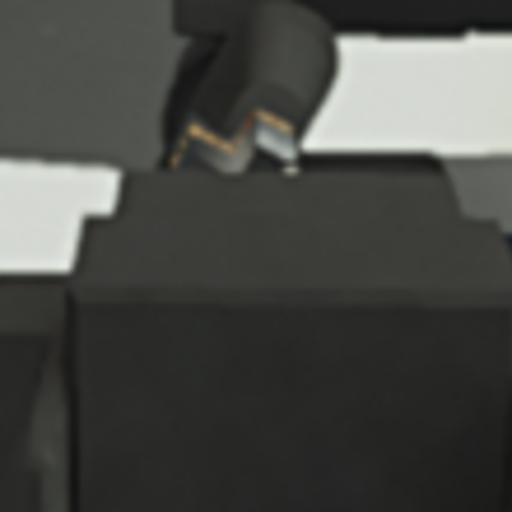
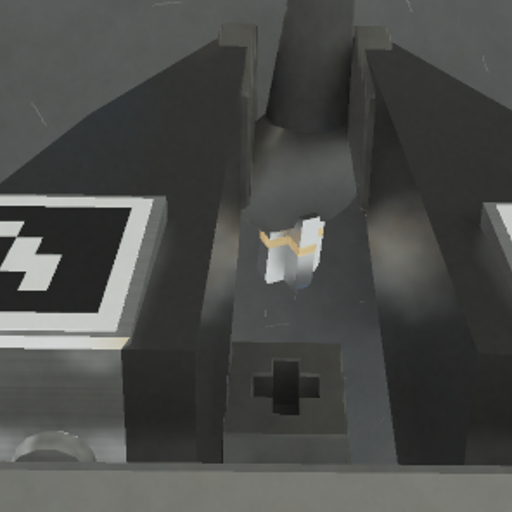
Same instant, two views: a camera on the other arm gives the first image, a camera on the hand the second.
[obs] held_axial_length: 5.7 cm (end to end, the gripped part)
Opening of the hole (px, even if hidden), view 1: [281, 323]
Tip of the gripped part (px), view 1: [244, 203]
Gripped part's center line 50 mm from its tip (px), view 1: [224, 81]
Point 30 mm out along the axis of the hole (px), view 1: [274, 183]
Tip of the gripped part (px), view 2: [287, 272]
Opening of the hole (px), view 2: [286, 385]
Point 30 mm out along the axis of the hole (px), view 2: [290, 251]
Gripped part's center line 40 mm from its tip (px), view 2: [313, 68]
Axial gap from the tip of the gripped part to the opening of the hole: 0.024 m
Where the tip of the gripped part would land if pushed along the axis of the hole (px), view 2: [283, 374]
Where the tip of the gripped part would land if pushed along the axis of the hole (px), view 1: [245, 317]

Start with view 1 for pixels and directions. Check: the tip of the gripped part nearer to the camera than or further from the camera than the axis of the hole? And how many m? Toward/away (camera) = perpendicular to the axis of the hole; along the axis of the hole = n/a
Nearer, 0.001 m

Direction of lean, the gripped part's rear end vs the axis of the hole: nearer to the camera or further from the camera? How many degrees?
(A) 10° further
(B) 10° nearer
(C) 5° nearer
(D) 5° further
D

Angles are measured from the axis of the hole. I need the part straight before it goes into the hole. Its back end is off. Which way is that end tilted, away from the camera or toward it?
Away from the camera.

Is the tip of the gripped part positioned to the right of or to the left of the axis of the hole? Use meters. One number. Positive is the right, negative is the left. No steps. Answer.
-0.002

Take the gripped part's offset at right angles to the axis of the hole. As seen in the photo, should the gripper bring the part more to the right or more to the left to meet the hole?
It should bring it more to the right.

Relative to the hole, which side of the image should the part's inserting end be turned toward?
Left

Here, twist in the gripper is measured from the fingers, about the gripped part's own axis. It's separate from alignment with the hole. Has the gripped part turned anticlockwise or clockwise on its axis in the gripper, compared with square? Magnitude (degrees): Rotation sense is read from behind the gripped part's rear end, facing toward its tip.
Anticlockwise, 29°

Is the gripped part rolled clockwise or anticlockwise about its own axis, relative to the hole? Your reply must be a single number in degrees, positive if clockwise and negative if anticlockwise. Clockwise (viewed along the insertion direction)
-29

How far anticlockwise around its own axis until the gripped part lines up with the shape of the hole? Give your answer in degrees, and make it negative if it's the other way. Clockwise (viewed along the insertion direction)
-29
